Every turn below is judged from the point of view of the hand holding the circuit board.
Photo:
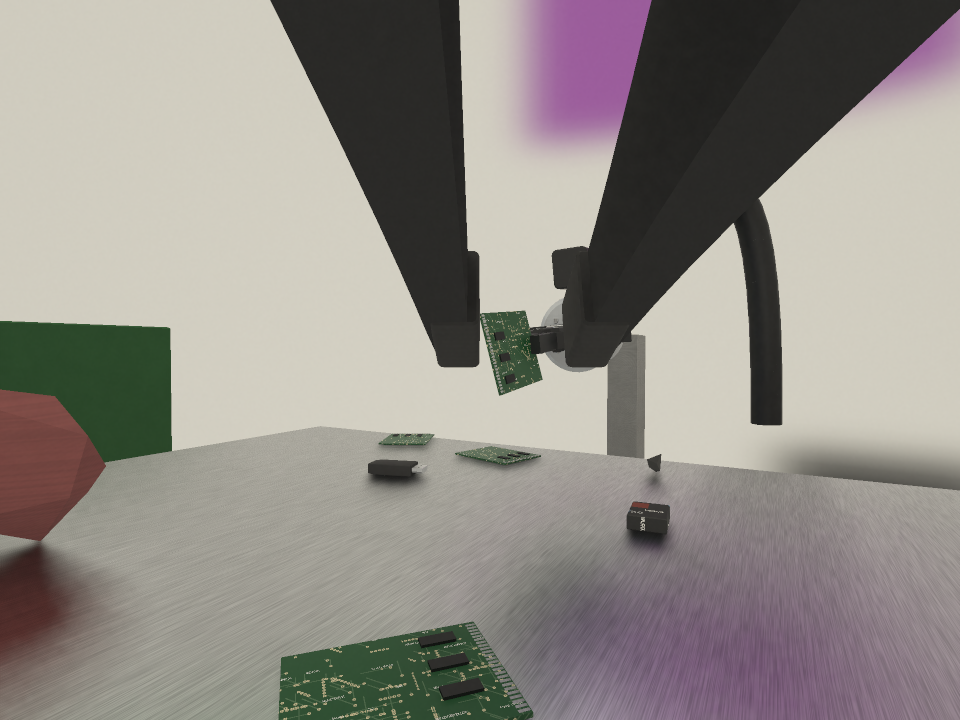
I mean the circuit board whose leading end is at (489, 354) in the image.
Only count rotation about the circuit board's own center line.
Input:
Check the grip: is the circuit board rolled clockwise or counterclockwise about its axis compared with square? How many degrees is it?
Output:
Clockwise, 10 degrees
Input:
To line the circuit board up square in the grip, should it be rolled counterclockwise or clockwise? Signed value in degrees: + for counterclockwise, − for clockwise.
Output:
10
